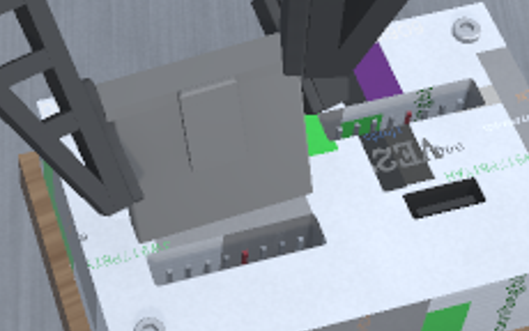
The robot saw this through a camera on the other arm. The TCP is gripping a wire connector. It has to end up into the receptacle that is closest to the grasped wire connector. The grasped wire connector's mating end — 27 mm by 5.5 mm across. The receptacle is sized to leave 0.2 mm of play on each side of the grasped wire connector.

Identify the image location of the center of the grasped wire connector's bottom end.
[221, 207]
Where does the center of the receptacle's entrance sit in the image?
[236, 249]
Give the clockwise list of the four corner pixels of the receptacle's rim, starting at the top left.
[144, 254], [314, 213], [327, 244], [155, 287]
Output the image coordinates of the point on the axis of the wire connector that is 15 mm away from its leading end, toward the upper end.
[209, 134]
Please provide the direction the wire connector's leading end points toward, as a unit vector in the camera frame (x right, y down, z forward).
[0.14, 0.75, 0.64]
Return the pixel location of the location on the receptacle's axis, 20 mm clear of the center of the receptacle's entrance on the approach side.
[245, 175]
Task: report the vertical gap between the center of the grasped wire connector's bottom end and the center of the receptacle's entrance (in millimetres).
8.0
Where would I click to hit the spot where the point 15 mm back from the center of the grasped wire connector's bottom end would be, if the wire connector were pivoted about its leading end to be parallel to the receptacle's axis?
[227, 149]
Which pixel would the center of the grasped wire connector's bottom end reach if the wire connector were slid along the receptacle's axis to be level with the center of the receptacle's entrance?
[218, 236]
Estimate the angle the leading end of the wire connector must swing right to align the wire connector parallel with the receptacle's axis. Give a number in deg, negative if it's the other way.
-11
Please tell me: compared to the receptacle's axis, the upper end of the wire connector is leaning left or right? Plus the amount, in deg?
11° left
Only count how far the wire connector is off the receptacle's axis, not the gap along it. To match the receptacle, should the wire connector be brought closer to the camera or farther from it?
Closer
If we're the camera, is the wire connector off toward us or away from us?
away from us
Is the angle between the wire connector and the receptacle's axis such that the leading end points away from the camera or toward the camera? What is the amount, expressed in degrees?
10° toward
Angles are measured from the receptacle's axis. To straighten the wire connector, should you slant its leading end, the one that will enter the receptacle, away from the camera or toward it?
away
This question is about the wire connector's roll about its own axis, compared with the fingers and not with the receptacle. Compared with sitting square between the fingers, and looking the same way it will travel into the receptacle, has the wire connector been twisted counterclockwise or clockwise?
clockwise
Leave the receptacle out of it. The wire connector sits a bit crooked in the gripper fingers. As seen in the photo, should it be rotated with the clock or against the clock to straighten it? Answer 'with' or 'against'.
against
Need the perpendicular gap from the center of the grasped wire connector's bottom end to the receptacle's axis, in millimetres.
3.5
